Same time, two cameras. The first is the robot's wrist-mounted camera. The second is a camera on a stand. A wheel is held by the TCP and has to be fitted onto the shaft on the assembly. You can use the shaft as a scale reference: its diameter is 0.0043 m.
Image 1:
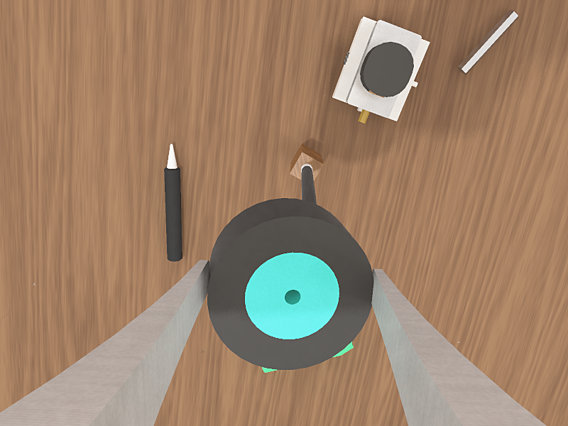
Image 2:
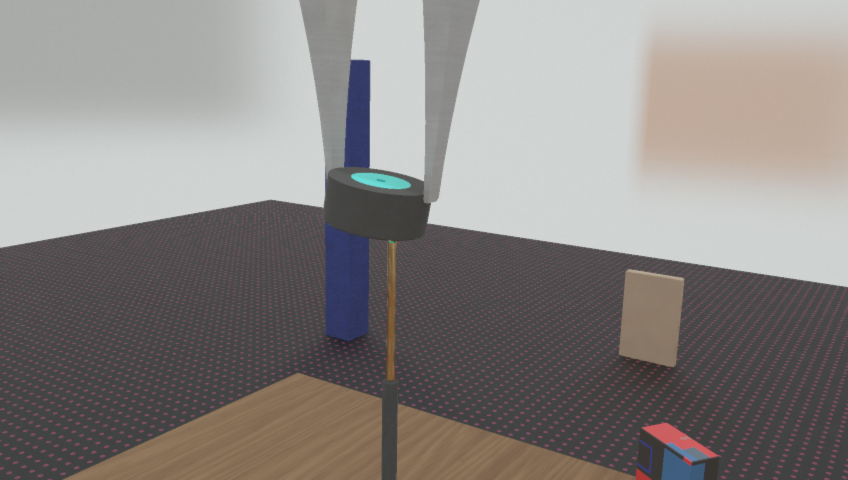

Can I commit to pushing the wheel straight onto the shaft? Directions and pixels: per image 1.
No. Swing the wheel's rear end 9° left, pivoting on its leading end. Move the wheel 10.4 mm right and 1.2 mm away from the camera. Then guide it straight on.
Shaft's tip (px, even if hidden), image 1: (313, 264)
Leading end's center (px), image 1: (283, 268)
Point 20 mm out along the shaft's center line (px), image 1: (315, 289)
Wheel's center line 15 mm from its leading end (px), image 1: (289, 287)
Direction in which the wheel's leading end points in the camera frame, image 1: [-0.13, -0.28, 0.95]
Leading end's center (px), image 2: (374, 224)
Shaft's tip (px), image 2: (392, 240)
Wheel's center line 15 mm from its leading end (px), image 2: (379, 193)
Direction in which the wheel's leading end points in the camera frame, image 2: [-0.17, 0.95, 0.28]
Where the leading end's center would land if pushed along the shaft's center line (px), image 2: (374, 237)
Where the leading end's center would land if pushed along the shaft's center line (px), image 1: (284, 261)
